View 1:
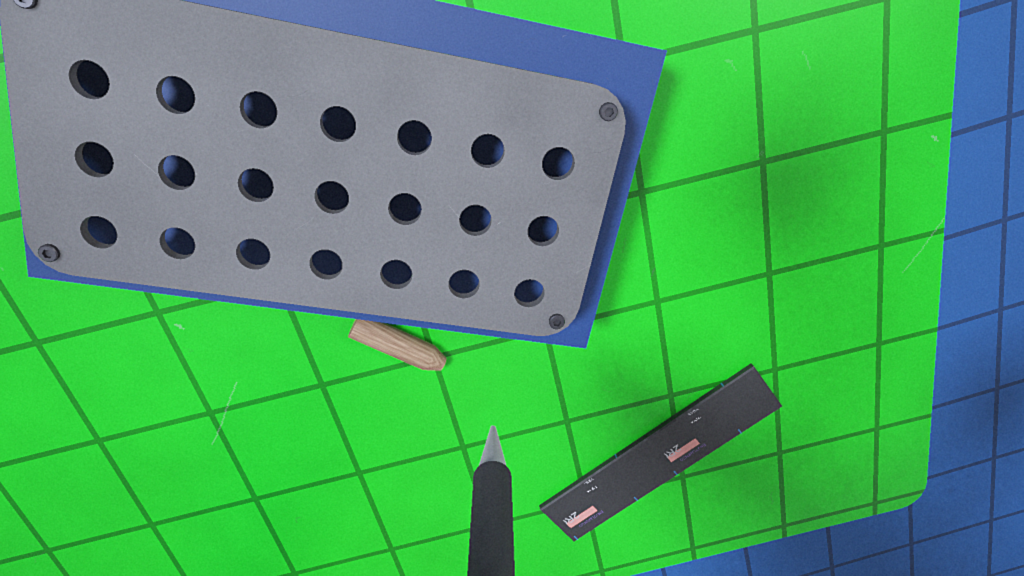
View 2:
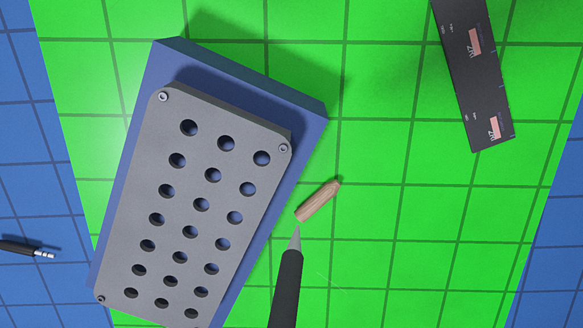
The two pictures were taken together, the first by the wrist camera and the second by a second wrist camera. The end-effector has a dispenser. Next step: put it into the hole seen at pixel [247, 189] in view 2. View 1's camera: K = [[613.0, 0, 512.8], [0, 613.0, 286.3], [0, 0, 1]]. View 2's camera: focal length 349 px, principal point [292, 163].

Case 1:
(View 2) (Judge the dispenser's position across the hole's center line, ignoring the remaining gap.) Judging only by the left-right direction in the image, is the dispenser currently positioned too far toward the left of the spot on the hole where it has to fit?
No
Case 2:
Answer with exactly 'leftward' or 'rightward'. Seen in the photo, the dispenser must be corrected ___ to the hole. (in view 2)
leftward
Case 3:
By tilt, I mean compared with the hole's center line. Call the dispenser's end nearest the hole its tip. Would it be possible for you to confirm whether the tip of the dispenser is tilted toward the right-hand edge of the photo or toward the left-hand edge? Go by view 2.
It is tilted toward the right-hand edge.
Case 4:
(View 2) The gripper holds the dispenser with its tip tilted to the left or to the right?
The tip is tilted to the right.
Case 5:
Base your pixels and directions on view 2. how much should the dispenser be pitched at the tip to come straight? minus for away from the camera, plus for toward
-3.9°
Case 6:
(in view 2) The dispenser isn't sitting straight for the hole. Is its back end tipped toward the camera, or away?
Away
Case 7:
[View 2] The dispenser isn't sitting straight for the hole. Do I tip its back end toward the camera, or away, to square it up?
Toward
